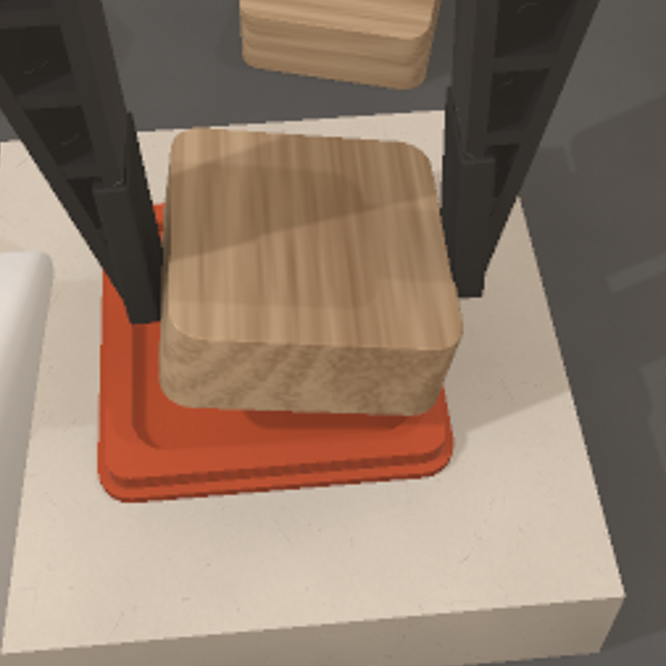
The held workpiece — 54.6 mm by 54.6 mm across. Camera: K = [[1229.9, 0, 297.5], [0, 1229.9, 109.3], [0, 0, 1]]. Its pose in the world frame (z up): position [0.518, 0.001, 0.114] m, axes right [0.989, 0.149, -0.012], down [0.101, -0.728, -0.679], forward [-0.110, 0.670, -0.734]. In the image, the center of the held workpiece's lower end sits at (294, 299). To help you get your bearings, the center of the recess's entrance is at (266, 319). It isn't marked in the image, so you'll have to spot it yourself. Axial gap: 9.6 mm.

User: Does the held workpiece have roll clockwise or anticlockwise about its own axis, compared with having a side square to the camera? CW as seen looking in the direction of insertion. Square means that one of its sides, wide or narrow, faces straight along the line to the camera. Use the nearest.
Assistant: anticlockwise
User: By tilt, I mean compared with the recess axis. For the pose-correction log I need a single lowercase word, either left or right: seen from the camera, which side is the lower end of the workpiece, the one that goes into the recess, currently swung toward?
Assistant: left
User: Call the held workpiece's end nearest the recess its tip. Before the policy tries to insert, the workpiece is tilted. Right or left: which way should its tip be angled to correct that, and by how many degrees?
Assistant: Right, 10 degrees
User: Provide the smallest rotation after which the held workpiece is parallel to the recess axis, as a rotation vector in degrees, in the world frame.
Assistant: [7, -9, 0]
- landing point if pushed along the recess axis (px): (294, 324)
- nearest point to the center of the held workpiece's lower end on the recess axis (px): (264, 293)
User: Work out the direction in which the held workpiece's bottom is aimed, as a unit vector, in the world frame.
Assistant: [-0.15, -0.12, -0.98]
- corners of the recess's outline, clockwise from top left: (133, 223), (380, 205), (418, 428), (132, 453)
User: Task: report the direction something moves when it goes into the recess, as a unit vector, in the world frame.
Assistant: [0.00, 0.00, -1.00]
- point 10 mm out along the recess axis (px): (264, 292)
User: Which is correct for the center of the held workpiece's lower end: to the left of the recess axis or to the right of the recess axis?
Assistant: right
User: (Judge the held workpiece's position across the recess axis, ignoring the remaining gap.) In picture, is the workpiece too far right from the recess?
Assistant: Yes
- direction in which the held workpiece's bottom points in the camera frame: [-0.15, 0.74, 0.66]
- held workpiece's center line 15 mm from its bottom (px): (305, 250)
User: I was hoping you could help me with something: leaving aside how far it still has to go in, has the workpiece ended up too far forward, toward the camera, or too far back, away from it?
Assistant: forward
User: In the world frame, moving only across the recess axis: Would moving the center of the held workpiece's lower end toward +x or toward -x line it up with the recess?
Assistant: -x
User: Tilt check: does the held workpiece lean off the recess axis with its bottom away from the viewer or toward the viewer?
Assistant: toward
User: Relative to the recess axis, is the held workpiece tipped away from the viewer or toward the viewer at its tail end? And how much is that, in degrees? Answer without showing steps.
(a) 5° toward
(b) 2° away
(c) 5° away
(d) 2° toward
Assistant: c
